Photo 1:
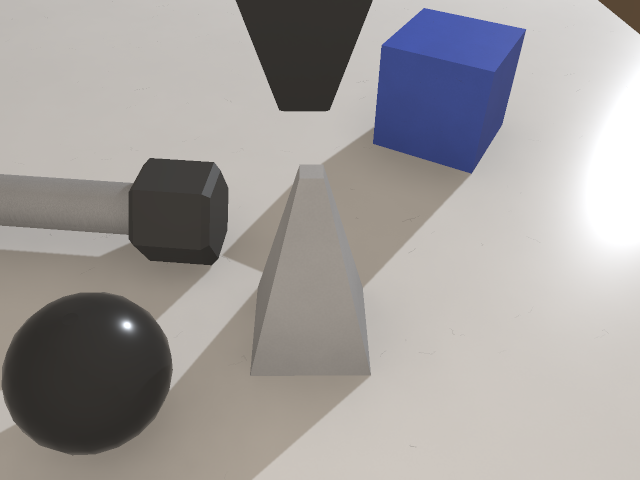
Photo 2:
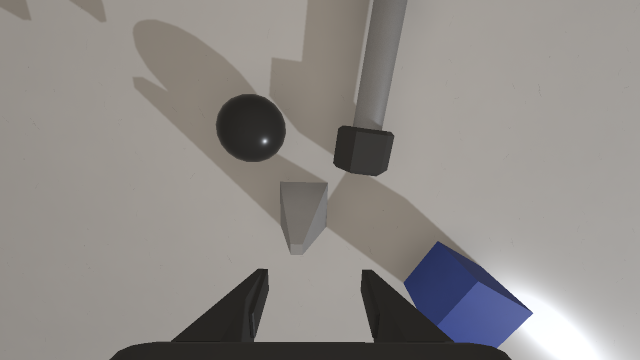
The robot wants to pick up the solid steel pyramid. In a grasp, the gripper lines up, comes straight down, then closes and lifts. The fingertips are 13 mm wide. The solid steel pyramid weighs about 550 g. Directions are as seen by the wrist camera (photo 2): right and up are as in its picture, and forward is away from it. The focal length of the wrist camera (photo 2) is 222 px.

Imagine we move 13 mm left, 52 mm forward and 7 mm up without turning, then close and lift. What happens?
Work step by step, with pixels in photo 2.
Open fingertips: (267, 239) and (330, 240)
Their height above the table: 59 mm
Way in: clear.
The fingers overlap it by 21 mm from their tips.
Width at the pads: 17 mm
Once gripped, the pads press on it about 15° from head-on.
Weight: about 550 g
Center of mass: (302, 214), 4 mm horizontally from the middle of where it's gripped
The pads can hold that.
Answer: It's held firmly, and lifts cleanly.

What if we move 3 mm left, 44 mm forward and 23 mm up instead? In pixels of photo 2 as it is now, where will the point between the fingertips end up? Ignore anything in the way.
(311, 219)

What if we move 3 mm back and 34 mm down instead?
(314, 349)
